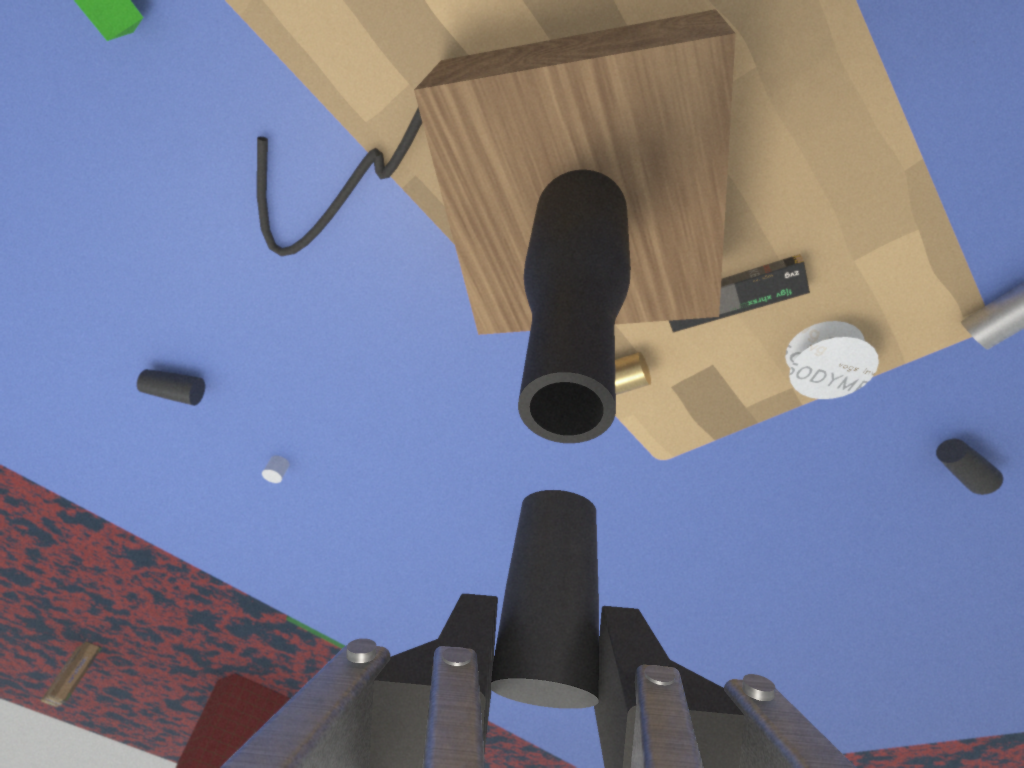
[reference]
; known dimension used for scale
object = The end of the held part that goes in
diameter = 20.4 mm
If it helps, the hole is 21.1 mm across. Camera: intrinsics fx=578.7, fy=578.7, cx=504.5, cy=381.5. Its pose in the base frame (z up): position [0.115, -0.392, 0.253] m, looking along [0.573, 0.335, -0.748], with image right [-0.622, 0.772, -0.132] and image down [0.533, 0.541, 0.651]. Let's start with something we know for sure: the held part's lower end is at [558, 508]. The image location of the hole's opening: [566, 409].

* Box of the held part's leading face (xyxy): [521, 489, 596, 526]
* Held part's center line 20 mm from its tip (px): [551, 590]
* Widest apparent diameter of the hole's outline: 74 px
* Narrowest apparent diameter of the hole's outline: 53 px
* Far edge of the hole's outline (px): [564, 435]
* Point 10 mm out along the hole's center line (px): [564, 434]
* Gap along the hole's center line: 35 mm
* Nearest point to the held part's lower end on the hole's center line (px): [558, 508]
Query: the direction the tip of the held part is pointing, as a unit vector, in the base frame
[-0.12, -0.09, -0.99]
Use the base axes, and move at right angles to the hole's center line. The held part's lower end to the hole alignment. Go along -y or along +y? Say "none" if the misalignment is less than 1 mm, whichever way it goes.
none
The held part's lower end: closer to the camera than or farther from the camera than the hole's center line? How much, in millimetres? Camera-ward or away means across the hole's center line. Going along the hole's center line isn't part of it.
0 mm
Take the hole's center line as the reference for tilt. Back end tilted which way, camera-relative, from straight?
Away from the camera.
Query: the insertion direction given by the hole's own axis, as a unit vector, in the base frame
[0.00, 0.00, -1.00]
